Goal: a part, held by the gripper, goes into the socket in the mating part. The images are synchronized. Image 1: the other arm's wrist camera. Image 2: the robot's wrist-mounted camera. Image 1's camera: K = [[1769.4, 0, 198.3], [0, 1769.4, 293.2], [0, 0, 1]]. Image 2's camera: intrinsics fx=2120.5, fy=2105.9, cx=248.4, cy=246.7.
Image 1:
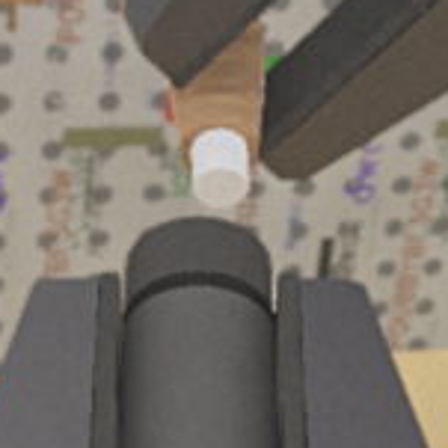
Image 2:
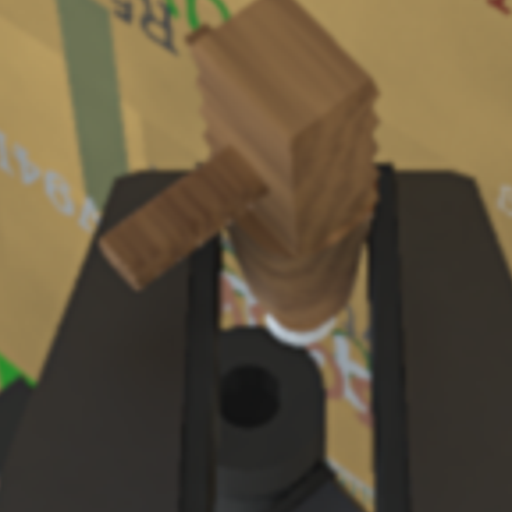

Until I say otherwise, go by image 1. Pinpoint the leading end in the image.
[221, 188]
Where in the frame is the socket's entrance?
[198, 269]
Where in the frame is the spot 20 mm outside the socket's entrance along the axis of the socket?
[198, 101]
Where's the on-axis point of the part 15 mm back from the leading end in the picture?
[215, 75]
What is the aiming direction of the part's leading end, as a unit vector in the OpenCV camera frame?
[0.02, 0.71, -0.70]
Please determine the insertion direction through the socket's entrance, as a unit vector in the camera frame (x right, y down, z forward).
[0.00, 0.72, -0.70]
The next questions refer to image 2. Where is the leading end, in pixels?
[301, 313]
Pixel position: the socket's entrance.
[248, 396]
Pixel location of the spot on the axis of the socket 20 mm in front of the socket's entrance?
[236, 287]
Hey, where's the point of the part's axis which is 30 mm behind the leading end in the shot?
[285, 89]
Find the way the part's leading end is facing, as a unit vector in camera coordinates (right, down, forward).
[0.05, 0.43, 0.90]
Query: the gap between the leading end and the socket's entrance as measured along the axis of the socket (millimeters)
13.2 mm
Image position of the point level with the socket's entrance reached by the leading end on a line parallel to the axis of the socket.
[304, 383]
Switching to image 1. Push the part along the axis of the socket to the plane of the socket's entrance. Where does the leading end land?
[222, 302]
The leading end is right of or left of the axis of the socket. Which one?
Right
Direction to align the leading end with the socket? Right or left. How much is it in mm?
Left, 1.8 mm
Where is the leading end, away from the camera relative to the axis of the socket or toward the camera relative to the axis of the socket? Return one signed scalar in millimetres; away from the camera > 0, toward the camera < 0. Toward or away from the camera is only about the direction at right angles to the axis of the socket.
+3.7
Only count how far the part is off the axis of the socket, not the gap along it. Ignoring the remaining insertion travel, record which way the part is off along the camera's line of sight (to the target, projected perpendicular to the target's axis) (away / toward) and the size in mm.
Away, 3.7 mm
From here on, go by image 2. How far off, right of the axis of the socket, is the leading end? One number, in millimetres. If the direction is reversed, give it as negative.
+4.1
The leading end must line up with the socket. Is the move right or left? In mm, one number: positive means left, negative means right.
+4.1
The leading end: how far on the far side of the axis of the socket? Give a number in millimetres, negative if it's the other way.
+0.7
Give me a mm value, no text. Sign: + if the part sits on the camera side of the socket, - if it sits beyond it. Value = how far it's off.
-0.7
